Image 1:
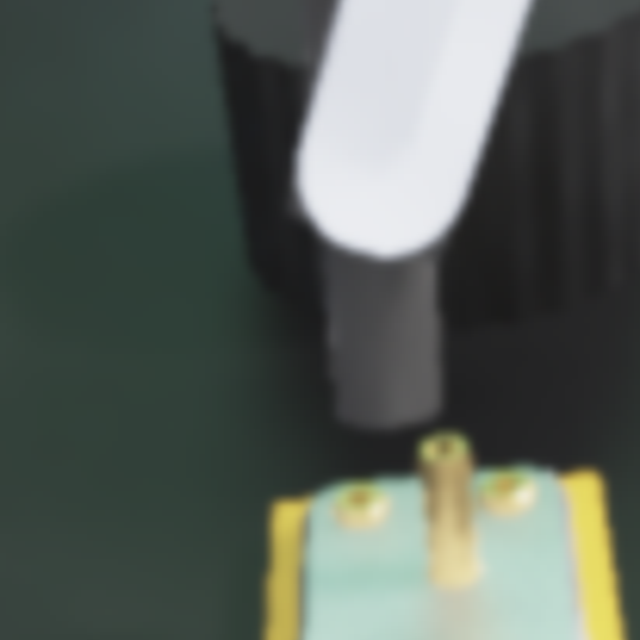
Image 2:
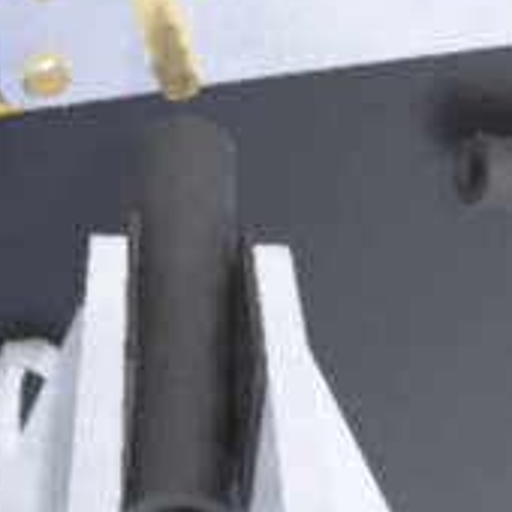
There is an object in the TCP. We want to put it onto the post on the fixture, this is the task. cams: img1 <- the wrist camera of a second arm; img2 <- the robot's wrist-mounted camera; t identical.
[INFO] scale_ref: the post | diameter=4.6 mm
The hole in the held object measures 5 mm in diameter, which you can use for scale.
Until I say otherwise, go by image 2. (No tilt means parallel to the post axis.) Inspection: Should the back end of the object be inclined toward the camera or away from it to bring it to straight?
The back end should be inclined 4° away from the camera.

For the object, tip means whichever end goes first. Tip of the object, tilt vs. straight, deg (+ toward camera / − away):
-4°

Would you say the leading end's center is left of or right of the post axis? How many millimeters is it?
1 mm left

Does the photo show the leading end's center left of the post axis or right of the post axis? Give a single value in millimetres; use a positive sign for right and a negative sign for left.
-1

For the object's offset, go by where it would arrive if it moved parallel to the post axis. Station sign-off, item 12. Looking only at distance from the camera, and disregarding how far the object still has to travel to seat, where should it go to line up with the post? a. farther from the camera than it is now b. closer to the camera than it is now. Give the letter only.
b

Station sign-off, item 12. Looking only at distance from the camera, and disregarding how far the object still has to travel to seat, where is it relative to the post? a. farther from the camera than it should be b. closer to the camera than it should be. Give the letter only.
a

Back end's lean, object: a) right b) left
b

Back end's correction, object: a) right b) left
a
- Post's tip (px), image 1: (443, 449)
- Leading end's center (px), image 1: (389, 413)
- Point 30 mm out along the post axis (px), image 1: (413, 86)
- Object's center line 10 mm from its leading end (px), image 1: (380, 287)
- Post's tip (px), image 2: (181, 85)
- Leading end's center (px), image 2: (185, 146)
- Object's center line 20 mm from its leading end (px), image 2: (183, 322)
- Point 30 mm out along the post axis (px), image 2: (268, 353)
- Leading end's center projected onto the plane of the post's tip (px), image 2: (176, 118)
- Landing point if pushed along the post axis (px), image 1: (393, 451)
